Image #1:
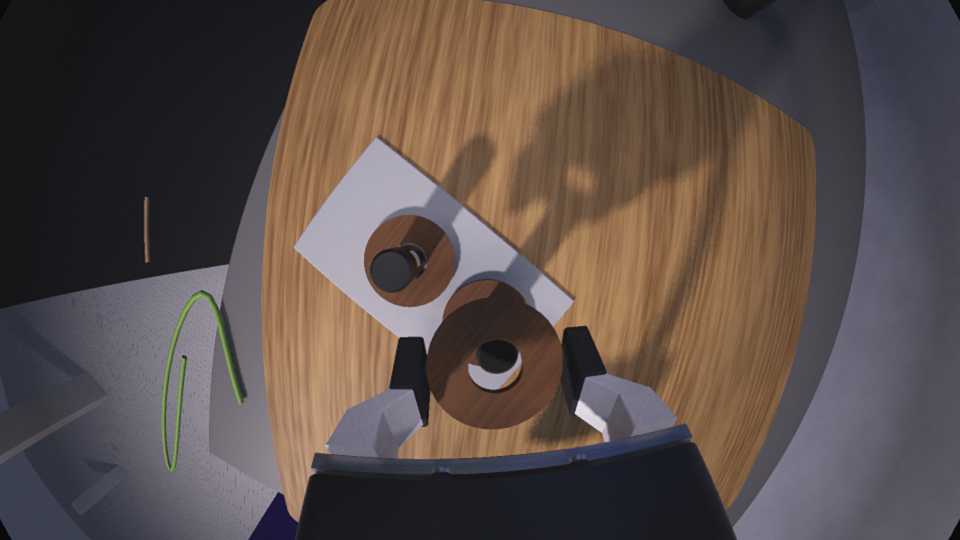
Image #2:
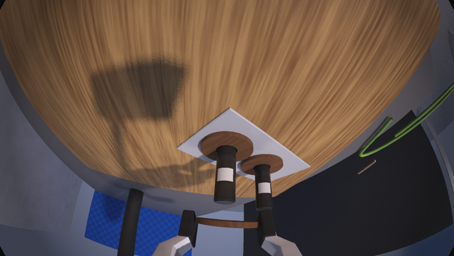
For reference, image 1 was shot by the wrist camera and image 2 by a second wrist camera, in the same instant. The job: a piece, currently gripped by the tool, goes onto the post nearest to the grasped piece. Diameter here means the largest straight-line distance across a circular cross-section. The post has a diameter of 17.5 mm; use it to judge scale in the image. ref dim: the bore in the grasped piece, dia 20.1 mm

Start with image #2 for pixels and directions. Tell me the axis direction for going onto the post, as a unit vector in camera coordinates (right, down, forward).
[0.04, -0.79, 0.62]
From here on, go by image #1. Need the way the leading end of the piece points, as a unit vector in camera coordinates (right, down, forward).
[-0.10, 0.00, 0.99]
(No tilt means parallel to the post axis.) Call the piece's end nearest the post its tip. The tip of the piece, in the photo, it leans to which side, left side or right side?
left
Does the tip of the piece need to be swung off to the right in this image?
Yes.
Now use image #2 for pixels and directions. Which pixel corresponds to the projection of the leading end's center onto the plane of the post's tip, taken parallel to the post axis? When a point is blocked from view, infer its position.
(227, 203)
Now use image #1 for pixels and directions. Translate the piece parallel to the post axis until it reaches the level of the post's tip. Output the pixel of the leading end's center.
(491, 351)
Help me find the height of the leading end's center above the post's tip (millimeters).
14.2
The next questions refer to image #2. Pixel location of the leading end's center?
(227, 220)
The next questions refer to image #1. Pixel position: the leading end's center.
(494, 364)
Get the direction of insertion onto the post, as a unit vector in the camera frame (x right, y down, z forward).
[-0.07, -0.10, 0.99]
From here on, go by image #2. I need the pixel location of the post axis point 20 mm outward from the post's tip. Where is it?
(223, 227)
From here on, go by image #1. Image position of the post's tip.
(497, 355)
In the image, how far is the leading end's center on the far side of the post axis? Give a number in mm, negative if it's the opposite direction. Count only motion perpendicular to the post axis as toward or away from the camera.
-2.9
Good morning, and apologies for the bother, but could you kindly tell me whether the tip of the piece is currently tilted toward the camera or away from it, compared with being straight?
Away
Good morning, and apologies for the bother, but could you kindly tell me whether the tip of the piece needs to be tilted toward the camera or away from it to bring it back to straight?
Toward
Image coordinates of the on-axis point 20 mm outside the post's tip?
(504, 375)
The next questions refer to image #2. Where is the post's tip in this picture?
(224, 202)
